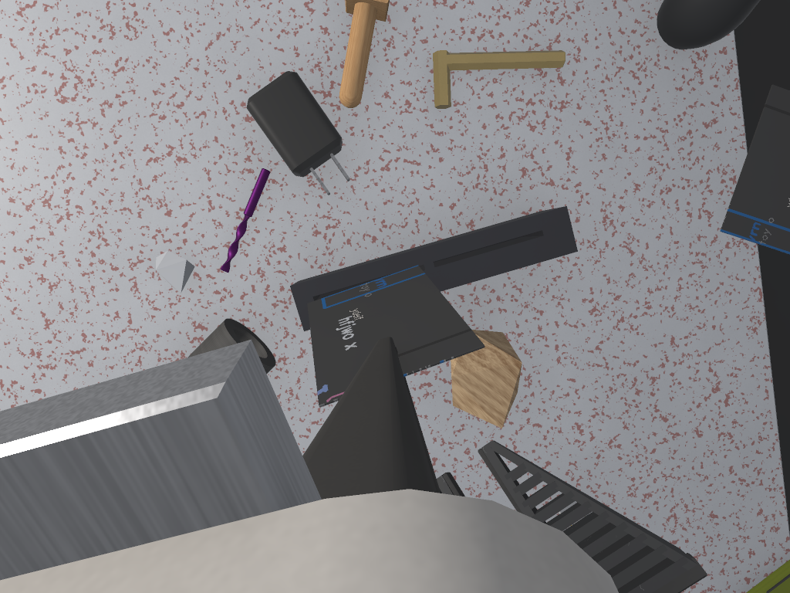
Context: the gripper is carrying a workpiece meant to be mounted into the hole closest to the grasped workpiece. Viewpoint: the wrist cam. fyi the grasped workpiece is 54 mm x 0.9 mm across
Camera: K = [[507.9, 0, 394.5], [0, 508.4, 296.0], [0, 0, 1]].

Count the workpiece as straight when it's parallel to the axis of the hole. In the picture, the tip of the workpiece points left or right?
left
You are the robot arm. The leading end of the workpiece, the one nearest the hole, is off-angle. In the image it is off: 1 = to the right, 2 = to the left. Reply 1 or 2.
2
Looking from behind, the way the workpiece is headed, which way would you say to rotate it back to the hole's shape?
Clockwise.
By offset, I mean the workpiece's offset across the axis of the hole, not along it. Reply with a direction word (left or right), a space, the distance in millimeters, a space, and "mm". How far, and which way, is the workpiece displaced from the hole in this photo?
left 2.9 mm
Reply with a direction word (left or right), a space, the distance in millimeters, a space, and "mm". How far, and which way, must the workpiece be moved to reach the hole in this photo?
right 2.9 mm
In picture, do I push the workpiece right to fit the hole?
Yes
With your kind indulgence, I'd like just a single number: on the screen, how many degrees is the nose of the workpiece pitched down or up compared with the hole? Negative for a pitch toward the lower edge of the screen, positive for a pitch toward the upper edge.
+14.7°
